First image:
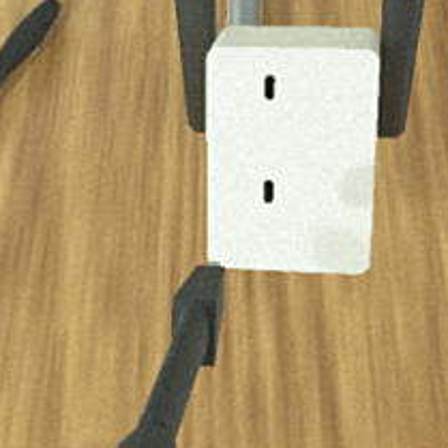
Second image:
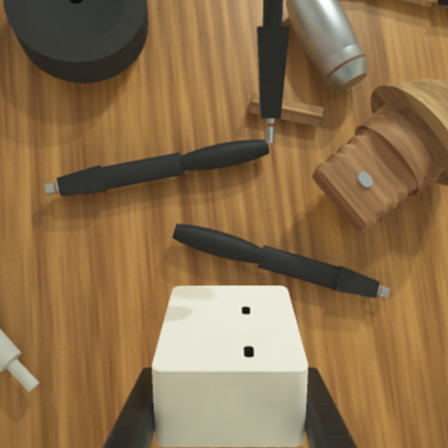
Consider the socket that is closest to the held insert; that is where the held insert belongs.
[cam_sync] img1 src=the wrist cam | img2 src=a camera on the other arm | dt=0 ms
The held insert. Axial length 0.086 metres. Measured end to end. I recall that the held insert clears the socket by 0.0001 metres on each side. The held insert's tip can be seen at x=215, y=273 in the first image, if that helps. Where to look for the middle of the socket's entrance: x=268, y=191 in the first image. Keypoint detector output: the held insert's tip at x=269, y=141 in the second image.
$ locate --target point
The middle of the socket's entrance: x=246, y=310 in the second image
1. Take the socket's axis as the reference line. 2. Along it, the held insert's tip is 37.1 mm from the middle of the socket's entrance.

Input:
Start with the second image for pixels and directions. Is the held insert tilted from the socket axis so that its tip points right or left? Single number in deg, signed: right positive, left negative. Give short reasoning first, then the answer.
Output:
Tip at x=269, y=141
20 mm back along its center line: x=272, y=34
If it were straight, that would be at x=271, y=34
The difference has a component of 0.4 px right
At about 5.32 px/mm, that's 0.4 / 5.32 = 0.1 mm
Its back end leans asin(0.1 / 20) = 0° that way
Answer: 0
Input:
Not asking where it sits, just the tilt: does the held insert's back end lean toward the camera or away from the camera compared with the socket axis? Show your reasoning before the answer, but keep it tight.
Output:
If it were straight, the held insert would be seen about 83° from end-on
It's seen about 81° from end-on
Its back end leans 83 - 81 = 2° toward the camera, so its tip points away from the camera
Answer: Toward
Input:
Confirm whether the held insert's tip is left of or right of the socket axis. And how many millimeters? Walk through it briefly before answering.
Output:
Tip at x=269, y=141, socket at x=246, y=310
Gap along the axis ≈ 37.1 mm
Pushed straight in, it lands at x=265, y=311
Its miss has a component of 19.9 px right
Scale that way ≈ 4.55 px/mm
Offset = 19.9 / 4.55 = 4.4 mm
Answer: Right, 4.4 mm
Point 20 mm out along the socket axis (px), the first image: x=256, y=234
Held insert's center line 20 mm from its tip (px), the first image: x=195, y=329
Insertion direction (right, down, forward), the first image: [0.19, -0.37, 0.91]
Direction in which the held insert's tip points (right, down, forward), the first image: [0.19, -0.33, 0.92]
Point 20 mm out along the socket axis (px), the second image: x=246, y=223
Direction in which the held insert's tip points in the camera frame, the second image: [0.00, 0.95, 0.33]
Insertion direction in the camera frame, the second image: [0.00, 0.96, 0.28]
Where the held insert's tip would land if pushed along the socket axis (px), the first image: x=243, y=187
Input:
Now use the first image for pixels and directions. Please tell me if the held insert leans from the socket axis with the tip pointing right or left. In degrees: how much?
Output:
Right, 1 deg
